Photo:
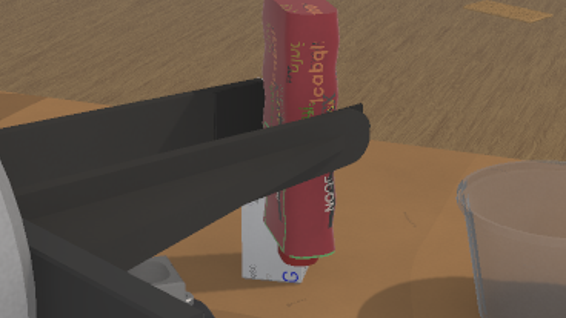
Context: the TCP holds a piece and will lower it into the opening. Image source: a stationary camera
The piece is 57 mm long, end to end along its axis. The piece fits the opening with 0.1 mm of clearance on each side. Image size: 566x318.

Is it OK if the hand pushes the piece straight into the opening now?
Not yet. Roll the piece 5° counterclockwise, as seen from its top. Shift the piece 32 mm left and 5 mm toward the camera. Then guide it straight in.
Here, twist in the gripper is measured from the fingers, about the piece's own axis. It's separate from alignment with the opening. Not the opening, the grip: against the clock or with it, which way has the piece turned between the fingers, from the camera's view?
with
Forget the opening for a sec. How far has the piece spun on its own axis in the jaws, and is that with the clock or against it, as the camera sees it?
28 degrees with the clock
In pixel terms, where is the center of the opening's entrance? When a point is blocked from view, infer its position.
(148, 271)
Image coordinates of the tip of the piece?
(298, 256)
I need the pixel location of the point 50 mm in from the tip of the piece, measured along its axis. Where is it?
(299, 34)
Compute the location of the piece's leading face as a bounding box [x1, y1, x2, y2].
[279, 246, 317, 266]
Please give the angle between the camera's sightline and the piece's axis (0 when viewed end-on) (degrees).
65°
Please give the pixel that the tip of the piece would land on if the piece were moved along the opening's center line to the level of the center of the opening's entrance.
(298, 259)
